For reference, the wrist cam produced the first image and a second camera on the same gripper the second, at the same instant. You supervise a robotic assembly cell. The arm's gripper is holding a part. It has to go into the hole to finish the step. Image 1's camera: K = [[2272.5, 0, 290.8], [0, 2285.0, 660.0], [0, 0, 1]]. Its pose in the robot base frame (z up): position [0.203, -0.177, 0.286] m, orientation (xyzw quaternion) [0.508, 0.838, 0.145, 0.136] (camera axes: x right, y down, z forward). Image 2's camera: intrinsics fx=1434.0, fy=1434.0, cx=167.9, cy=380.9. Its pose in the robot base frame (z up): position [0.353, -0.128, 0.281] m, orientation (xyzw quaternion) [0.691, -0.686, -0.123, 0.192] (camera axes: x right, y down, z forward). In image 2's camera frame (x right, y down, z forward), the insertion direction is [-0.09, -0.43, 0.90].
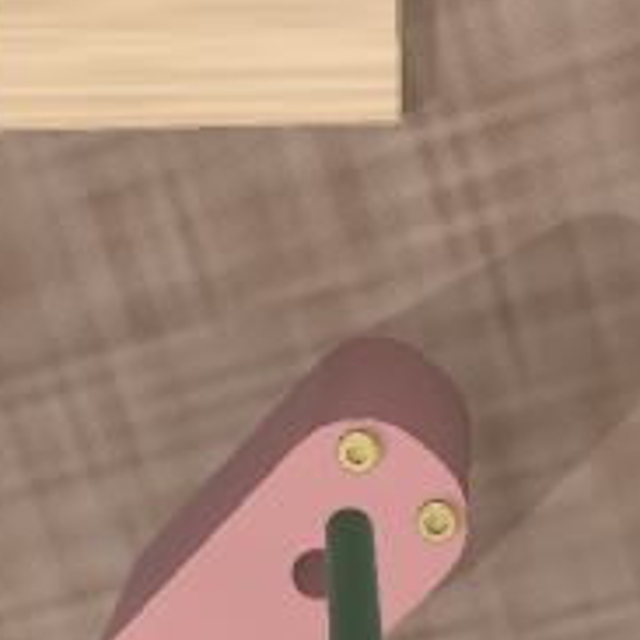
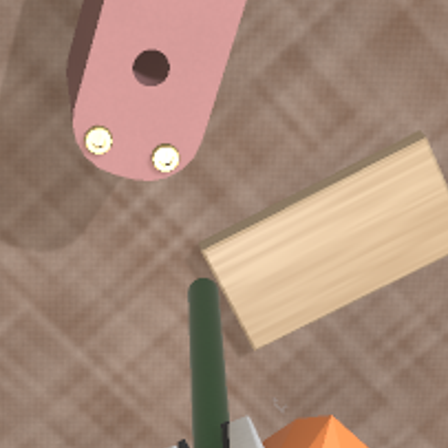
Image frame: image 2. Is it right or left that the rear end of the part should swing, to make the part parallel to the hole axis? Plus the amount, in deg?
5.0 degrees right
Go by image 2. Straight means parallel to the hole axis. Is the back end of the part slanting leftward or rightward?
It slants leftward.
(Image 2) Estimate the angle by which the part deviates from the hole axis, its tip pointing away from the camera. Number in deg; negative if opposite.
+2.1
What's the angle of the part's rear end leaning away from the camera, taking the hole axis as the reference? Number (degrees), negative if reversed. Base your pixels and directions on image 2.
-2.1
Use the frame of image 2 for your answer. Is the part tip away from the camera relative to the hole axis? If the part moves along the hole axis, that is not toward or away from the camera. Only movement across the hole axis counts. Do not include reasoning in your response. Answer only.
Yes
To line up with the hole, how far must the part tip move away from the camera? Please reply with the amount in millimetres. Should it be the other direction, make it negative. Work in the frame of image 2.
-22.8
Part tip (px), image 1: (349,530)
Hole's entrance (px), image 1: (318,574)
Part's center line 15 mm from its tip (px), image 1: (353,593)
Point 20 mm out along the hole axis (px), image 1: (306,637)
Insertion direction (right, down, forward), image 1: [0.08, -0.38, 0.92]
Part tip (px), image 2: (203,292)
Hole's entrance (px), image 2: (151,68)
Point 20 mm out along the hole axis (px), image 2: (161,97)
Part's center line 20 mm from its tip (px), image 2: (206,346)
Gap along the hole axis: 47.4 mm
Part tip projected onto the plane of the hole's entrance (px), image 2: (172,192)
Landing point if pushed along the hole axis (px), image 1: (373,393)
